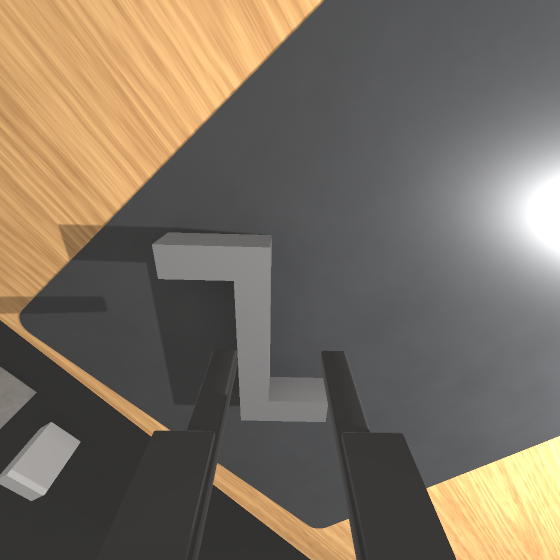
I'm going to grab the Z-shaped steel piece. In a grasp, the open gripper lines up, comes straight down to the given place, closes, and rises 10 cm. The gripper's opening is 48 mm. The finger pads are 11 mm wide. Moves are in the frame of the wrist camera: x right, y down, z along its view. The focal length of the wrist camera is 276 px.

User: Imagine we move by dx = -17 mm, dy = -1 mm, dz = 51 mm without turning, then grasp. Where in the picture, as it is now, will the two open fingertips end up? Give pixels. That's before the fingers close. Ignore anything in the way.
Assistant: [225, 336] and [288, 336]

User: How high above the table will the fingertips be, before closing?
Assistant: 18 mm

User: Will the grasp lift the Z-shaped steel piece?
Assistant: Yes.
